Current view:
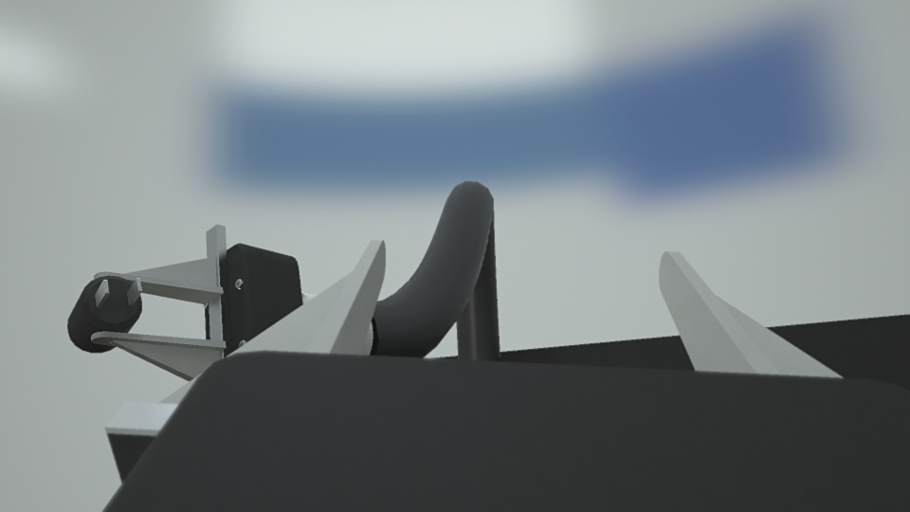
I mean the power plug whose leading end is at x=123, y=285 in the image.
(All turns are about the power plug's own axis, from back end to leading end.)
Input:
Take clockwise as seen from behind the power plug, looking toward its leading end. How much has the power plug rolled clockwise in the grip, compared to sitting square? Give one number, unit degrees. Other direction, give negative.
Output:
8.1

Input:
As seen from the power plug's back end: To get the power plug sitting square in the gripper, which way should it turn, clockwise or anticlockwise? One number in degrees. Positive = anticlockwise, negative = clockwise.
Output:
8.1

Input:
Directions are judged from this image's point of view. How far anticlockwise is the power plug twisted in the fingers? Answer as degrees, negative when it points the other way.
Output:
8.1
